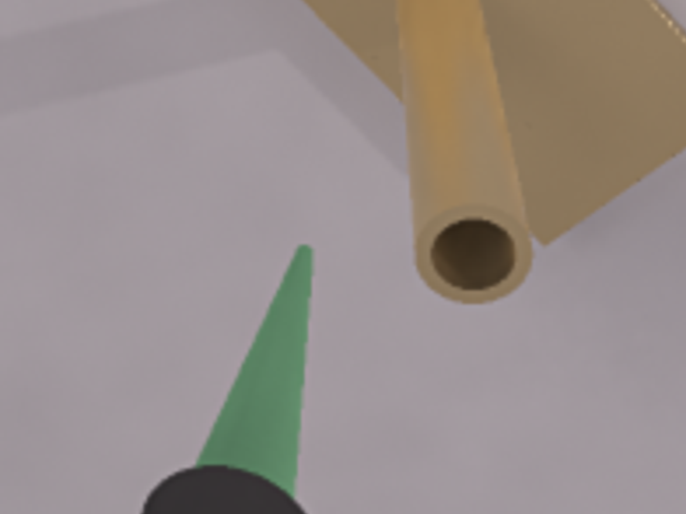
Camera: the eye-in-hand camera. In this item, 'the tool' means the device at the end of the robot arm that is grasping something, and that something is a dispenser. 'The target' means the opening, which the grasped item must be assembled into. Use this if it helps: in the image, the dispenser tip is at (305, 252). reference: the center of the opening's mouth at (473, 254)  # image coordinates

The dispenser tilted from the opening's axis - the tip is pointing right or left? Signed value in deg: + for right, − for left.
7.2

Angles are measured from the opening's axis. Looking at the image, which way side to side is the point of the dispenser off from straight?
Right

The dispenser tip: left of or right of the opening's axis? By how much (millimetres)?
left, 21.4 mm

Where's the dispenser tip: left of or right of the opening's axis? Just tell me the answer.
left

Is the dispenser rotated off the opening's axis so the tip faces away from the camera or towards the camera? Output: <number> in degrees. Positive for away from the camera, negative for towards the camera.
1.0

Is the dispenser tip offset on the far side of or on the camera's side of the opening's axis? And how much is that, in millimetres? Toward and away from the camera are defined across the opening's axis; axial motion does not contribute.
camera's side, 13.1 mm
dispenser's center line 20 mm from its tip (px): (273, 371)
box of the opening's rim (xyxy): [430, 218, 516, 290]
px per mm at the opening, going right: 7.5
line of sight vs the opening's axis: 37.5°
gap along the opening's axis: 16.0 mm
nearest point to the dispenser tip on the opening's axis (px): (485, 339)
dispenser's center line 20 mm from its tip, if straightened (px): (297, 375)
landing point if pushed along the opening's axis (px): (309, 174)
